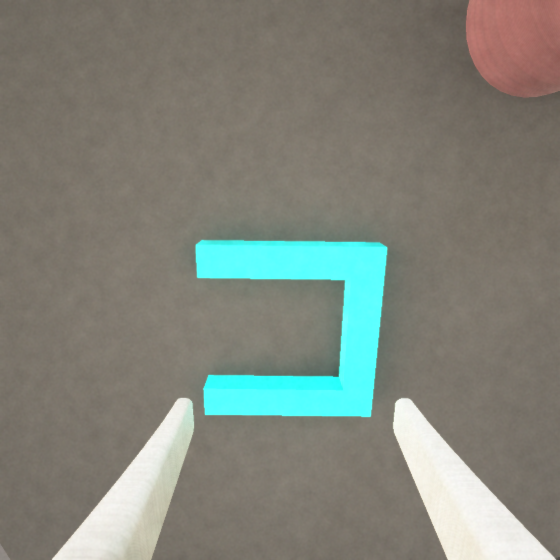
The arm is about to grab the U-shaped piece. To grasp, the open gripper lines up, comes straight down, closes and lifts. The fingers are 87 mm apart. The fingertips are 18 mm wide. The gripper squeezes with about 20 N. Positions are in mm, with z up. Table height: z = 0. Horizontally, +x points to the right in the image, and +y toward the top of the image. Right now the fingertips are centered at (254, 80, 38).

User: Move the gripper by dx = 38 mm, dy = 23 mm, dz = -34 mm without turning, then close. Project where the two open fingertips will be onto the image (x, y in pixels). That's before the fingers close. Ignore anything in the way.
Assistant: (281, 333) and (452, 333)

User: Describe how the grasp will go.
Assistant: It's held firmly, and lifts cleanly.

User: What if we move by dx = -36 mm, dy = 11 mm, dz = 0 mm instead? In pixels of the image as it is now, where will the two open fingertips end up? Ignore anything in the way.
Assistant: (106, 391) and (311, 392)

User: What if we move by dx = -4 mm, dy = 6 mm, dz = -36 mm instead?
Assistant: (200, 360) and (366, 360)
